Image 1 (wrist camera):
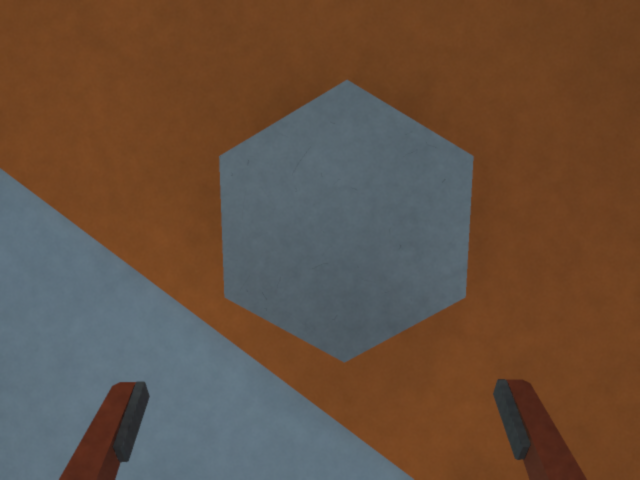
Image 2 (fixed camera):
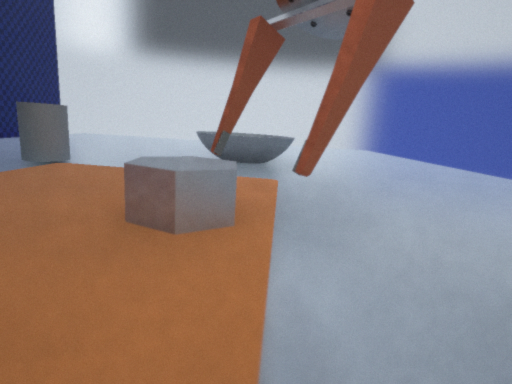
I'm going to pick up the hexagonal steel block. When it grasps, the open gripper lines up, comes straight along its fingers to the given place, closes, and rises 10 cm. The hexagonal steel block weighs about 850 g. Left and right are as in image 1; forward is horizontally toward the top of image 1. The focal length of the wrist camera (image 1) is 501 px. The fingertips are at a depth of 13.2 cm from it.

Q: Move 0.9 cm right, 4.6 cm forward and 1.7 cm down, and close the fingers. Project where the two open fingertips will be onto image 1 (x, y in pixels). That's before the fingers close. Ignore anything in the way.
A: (190, 207) and (517, 204)

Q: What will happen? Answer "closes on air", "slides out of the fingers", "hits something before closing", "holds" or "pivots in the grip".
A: holds

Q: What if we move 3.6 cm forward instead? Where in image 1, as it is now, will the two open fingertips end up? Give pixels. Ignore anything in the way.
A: (138, 254) and (503, 251)

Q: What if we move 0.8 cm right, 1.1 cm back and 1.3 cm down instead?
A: (192, 401) and (503, 399)
